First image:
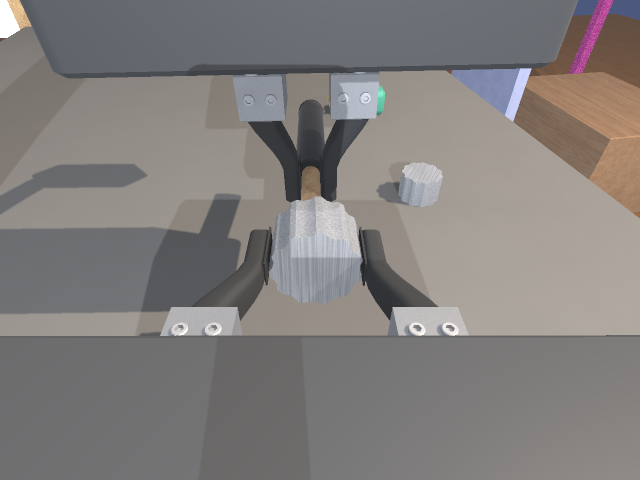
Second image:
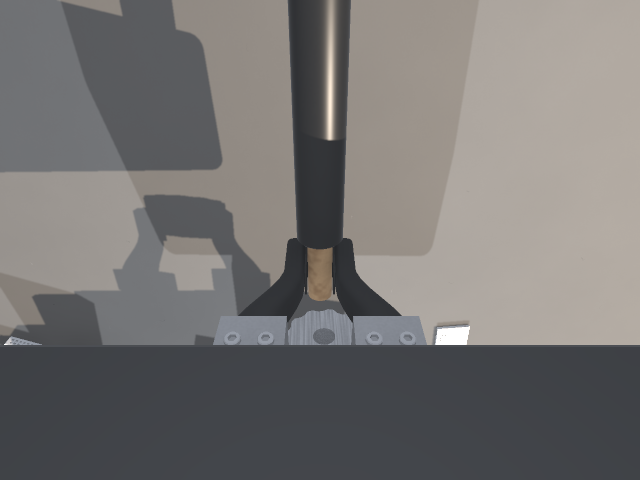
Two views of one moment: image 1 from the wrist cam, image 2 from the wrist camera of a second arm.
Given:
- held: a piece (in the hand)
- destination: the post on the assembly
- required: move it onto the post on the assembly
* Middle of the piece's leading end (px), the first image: [315, 232]
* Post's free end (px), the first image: [310, 201]
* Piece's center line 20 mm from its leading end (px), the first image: [316, 267]
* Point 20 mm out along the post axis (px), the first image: [310, 228]
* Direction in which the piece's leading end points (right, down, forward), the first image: [-0.03, -0.61, 0.79]
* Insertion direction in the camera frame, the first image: [-0.02, -0.61, 0.79]
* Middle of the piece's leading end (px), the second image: [324, 336]
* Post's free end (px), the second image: [320, 293]
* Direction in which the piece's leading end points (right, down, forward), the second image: [-0.01, -0.85, -0.53]
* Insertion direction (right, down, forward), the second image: [0.00, -0.85, -0.53]
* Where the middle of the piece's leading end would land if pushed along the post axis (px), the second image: [324, 293]
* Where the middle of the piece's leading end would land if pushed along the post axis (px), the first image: [314, 201]
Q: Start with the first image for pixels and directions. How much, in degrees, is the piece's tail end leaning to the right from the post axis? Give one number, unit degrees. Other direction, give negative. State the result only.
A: 1
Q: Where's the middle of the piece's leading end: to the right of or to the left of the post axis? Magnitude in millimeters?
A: Right, 1.6 mm
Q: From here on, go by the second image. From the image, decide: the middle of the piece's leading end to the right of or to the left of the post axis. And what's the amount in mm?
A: Right, 1.6 mm
